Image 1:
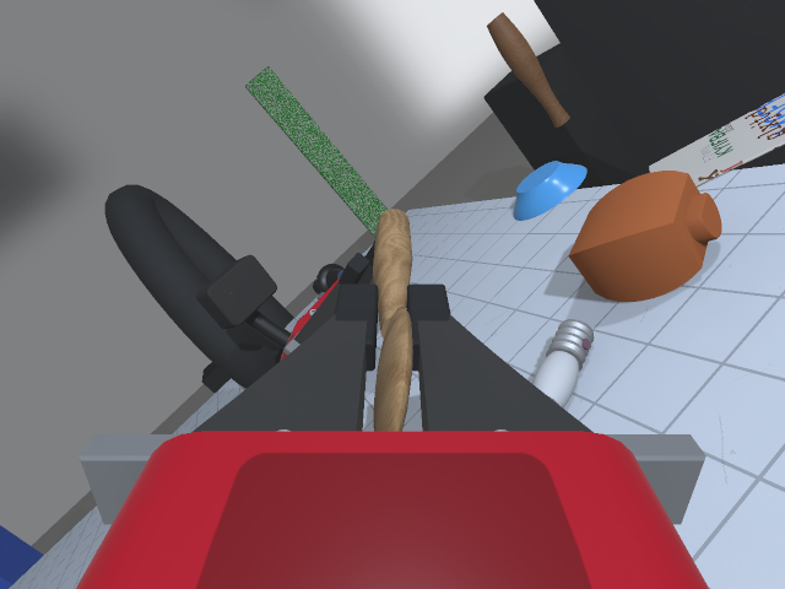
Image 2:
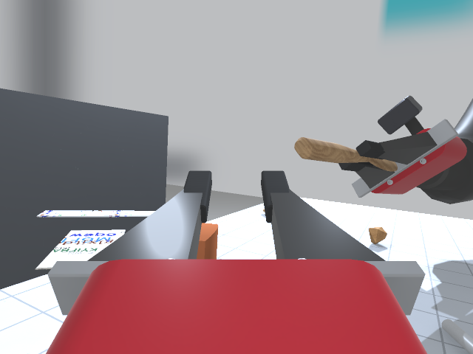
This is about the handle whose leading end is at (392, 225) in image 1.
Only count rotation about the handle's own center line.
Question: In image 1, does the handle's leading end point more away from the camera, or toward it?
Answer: Away
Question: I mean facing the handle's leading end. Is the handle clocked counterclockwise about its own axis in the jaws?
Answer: Yes
